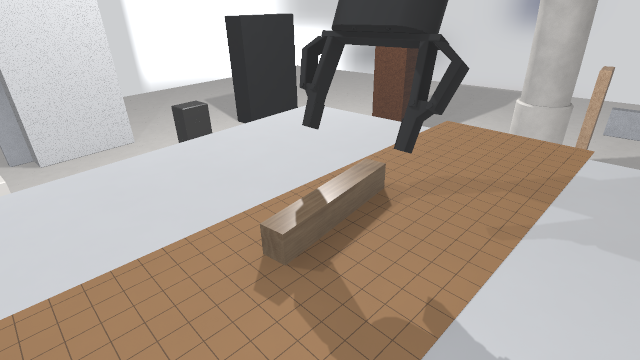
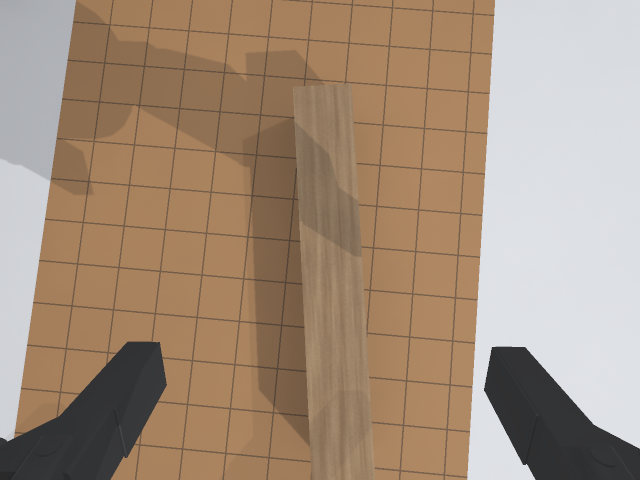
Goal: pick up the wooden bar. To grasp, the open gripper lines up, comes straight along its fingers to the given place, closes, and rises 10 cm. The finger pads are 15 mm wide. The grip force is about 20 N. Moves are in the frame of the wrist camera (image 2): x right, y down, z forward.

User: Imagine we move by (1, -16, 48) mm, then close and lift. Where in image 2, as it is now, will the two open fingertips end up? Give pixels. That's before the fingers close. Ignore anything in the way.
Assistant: (211, 290) and (440, 292)

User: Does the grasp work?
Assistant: Yes
